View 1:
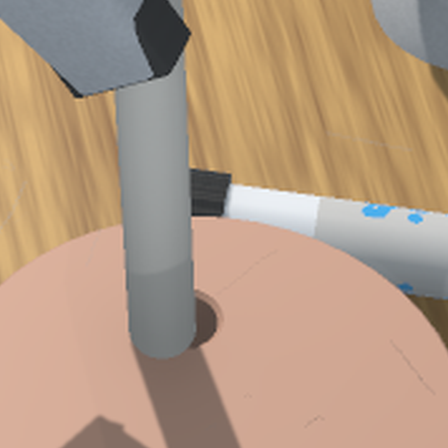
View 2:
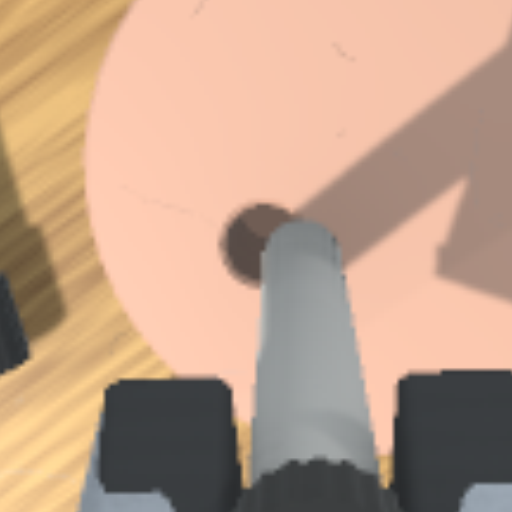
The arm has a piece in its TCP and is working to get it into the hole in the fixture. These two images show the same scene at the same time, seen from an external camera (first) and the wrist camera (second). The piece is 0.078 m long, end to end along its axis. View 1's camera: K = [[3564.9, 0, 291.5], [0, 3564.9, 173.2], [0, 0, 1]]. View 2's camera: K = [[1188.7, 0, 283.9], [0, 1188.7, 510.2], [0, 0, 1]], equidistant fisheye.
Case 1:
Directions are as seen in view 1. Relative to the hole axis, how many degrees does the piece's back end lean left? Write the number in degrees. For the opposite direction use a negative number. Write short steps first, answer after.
Tip at (162, 335)
30 mm back along its center line: (155, 184)
If it were straight, that would be at (172, 187)
The difference has a component of 17.1 px left
At about 7.73 px/mm, that's 17.1 / 7.73 = 2.2 mm
Its back end leans asin(2.2 / 30) = 4° that way, so its tip points right
Answer: 4

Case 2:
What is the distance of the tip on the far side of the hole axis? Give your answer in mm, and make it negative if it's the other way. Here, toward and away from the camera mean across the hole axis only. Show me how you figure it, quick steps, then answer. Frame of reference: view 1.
Tip at (162, 335), hole at (183, 318)
Gap along the axis ≈ 0.5 mm
Pushed straight in, it lands at (162, 337)
Its miss has a component of 20.9 px closer to the camera
Scale that way ≈ 5.64 px/mm
Offset = 20.9 / 5.64 = 3.7 mm
Answer: -3.7

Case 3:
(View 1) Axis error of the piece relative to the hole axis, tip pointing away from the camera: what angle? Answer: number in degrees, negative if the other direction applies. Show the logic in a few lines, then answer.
If it were straight, the piece would be seen about 40° from end-on
It's seen about 41° from end-on
Its back end leans 41 - 40 = 1° farther from the camera, so its tip points closer to the camera
Answer: -1

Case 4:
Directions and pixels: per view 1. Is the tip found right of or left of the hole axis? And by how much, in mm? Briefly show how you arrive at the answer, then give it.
Tip at (162, 335), hole at (183, 318)
Gap along the axis ≈ 0.5 mm
Pushed straight in, it lands at (162, 337)
Its miss has a component of 19.4 px left
Scale that way ≈ 7.35 px/mm
Offset = 19.4 / 7.35 = 2.6 mm
Answer: 2.6 mm left
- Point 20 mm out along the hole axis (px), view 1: (190, 220)
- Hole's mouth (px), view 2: (265, 244)
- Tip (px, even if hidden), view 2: (302, 255)
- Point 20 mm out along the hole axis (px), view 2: (259, 275)
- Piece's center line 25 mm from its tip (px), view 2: (305, 316)
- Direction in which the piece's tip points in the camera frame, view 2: [0.00, -0.44, 0.90]
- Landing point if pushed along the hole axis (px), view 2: (302, 254)
